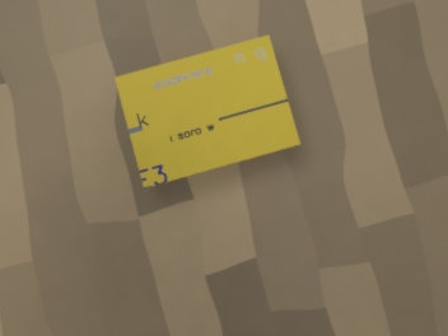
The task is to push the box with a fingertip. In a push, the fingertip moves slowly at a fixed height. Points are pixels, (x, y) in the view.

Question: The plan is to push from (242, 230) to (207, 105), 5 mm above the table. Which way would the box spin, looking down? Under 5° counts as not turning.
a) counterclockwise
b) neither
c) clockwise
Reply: b

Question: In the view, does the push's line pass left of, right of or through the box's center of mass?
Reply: Through it

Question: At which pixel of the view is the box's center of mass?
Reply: (209, 112)

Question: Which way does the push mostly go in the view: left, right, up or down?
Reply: up
